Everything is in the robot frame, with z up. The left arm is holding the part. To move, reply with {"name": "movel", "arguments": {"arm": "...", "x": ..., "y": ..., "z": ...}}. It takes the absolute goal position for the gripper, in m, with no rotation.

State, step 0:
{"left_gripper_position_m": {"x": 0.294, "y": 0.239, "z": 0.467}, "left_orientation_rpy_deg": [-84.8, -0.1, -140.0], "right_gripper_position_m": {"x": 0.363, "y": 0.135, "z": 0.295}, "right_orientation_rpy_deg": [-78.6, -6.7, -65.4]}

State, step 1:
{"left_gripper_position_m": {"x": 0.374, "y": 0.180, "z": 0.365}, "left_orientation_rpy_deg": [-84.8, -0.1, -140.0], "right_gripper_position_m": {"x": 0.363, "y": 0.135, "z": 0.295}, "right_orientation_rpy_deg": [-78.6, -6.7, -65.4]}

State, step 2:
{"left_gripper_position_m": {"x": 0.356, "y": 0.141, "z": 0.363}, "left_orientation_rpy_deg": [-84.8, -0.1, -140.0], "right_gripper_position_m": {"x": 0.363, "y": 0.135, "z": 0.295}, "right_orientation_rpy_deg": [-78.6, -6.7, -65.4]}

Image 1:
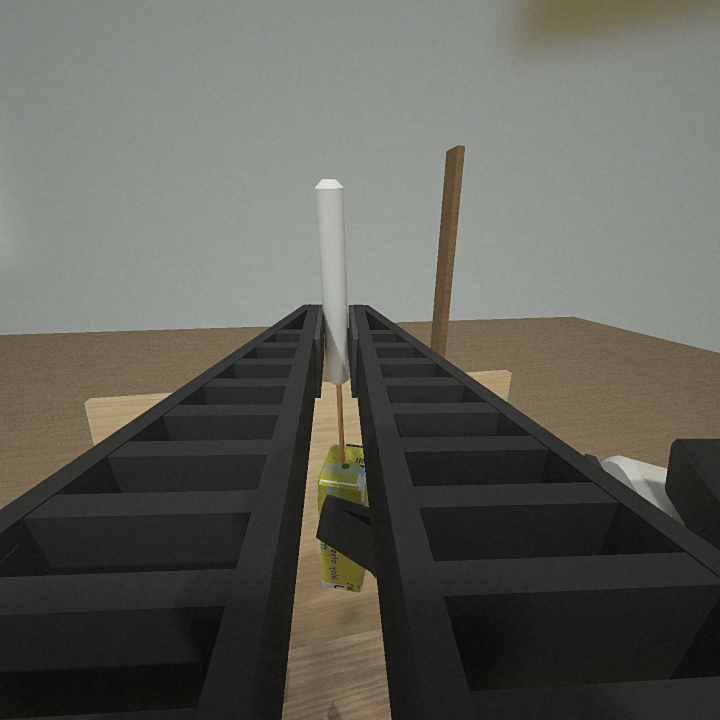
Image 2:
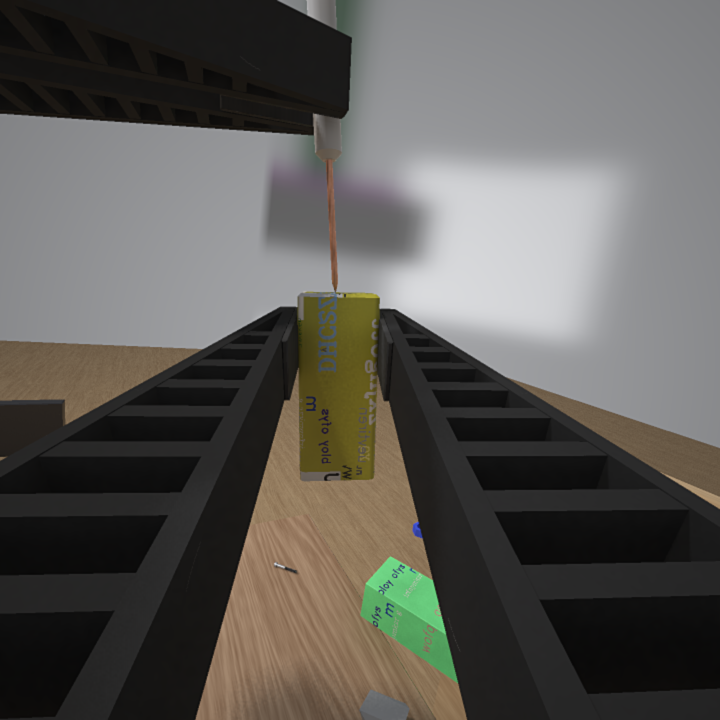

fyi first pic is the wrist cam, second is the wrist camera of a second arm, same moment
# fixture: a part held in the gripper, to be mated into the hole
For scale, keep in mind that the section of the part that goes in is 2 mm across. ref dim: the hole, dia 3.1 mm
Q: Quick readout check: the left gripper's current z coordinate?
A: 0.363 m
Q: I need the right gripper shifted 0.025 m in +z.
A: {"name": "movel", "arguments": {"arm": "right", "x": 0.363, "y": 0.135, "z": 0.320}}
